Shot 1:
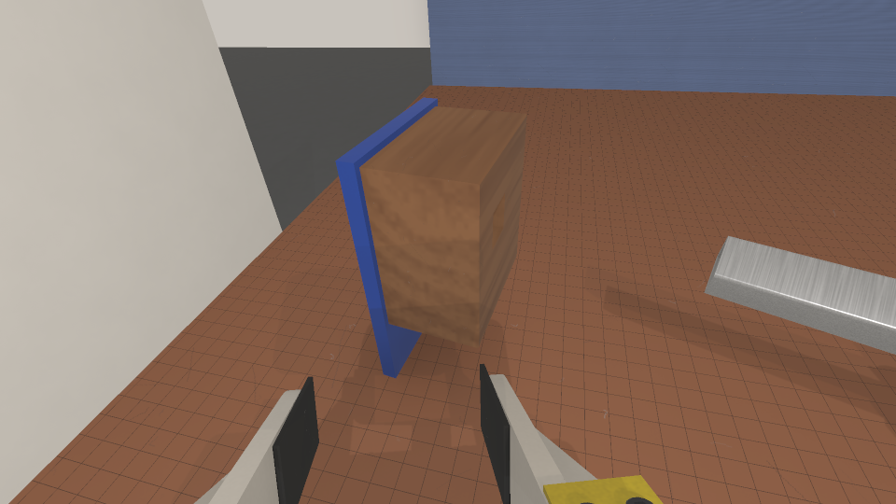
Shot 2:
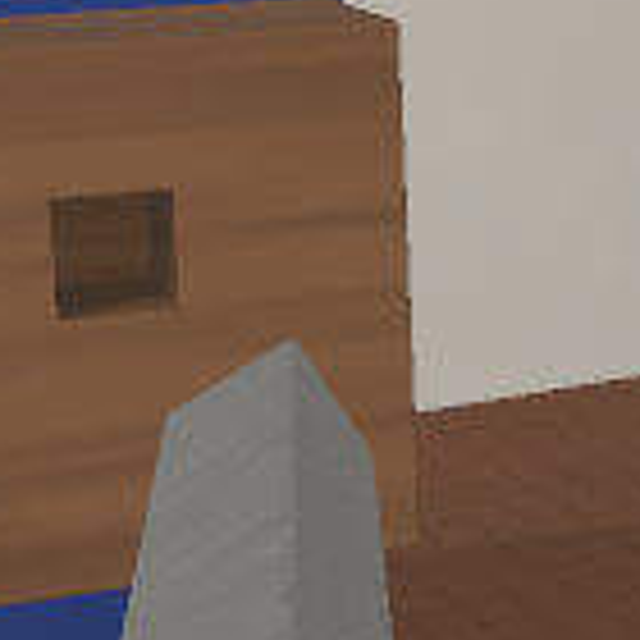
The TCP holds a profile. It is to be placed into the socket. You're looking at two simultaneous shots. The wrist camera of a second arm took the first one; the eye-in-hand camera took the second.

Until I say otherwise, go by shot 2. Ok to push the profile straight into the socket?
Not yet. Tilt the profile's back end 13° right, pivoting on its tip. Turn it 29° clockwise, as seen from its back end. Shift the profile 3.6 mm left and 4.9 mm up in the image. Then slide it straight in.
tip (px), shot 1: (715, 265)
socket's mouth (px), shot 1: (498, 221)
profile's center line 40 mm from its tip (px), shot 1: (882, 313)
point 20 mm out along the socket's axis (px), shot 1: (554, 230)
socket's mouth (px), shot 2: (115, 254)
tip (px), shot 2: (270, 440)
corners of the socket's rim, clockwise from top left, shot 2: (48, 199), (172, 188), (179, 308), (57, 321)
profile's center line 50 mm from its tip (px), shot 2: (262, 629)
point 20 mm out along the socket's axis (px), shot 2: (142, 287)
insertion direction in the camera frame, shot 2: [-0.32, -0.16, 0.93]
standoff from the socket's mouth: 70.8 mm
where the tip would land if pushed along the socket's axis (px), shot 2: (144, 291)
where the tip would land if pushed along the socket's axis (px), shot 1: (500, 227)
